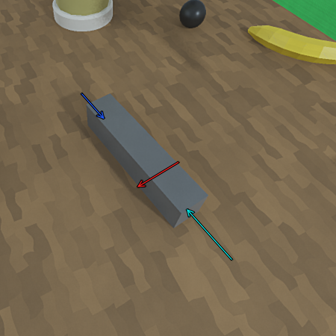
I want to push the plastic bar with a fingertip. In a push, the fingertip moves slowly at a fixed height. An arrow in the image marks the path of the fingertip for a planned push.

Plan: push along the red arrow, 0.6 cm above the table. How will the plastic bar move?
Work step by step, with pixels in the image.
The push goes from [178, 162] to [138, 186].
In the image, it goes mostly left.
The center of mass is at [139, 155]. Projected to the push's height, it's at [138, 161].
The push's line passes below the center of mass.
Pushing left, below the center of mass, turns it clockwise.
Answer: It slides, and turns clockwise by about 25° (seen from above).
